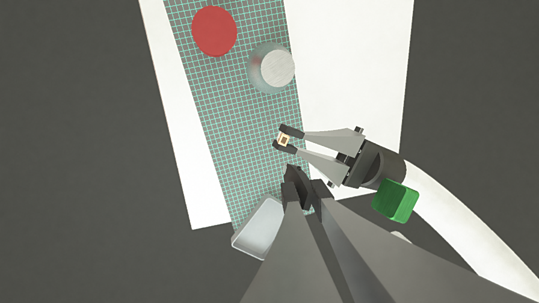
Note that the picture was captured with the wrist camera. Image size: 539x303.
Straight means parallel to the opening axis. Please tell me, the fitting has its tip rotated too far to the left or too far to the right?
Too far to the left.

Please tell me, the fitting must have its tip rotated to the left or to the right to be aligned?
To the right.

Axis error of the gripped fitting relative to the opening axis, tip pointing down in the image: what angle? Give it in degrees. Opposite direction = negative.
-1

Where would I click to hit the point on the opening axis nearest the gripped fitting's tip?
(292, 157)

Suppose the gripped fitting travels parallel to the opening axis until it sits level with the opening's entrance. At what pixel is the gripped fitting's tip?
(279, 147)

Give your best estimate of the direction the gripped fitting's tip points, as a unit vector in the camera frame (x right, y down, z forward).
[-0.14, -0.25, 0.96]

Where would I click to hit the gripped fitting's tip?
(285, 167)

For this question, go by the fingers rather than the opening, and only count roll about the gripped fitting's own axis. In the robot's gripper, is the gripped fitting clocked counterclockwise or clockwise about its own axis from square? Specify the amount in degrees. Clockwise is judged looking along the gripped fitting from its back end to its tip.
Hard to tell from this view: probably between 27° clockwise and 12° counterclockwise. A closer look or another angle would help.

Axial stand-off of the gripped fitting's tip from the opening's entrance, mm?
Hard to tell when looking along the axis: about 58 to 85 mm. A side view would help.

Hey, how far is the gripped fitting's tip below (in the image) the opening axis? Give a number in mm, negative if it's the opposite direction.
7.8

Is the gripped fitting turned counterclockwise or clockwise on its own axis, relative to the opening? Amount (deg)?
Can't tell exactly from this view: somewhere between 17° clockwise and 23° counterclockwise. I'd look again from closer, or from another side.

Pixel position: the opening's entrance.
(283, 140)

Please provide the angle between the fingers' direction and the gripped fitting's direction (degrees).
6

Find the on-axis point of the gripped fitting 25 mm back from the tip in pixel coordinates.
(293, 178)
